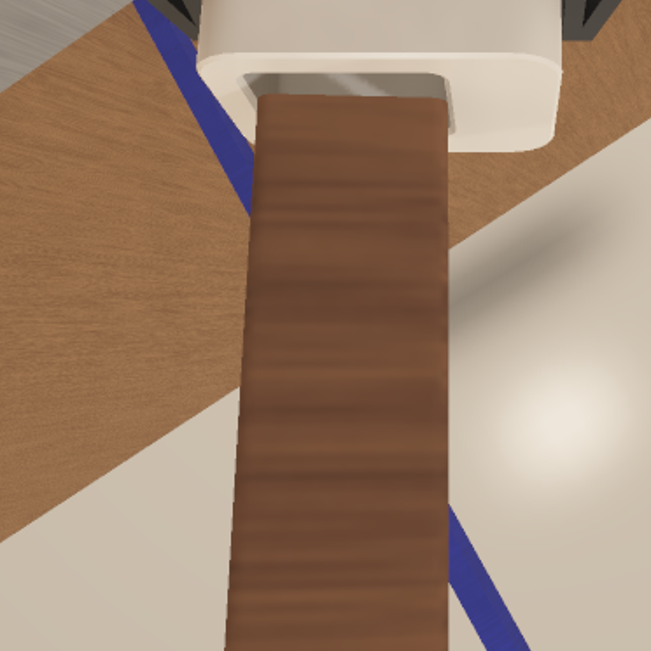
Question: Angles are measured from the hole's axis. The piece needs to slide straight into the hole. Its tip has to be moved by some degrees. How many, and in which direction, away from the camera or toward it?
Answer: 2 degrees, toward the camera.
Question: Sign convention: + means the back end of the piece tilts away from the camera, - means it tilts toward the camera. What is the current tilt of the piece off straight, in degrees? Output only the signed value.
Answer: -2
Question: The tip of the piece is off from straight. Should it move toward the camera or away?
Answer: toward
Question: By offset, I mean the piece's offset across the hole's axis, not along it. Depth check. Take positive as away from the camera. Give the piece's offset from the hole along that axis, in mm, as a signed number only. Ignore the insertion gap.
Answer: +1.8
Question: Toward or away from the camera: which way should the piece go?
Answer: Toward the camera
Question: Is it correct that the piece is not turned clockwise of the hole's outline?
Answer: No
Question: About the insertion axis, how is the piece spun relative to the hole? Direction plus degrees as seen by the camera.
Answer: CW 6°
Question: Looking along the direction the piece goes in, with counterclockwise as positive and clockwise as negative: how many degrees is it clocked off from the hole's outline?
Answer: -6°
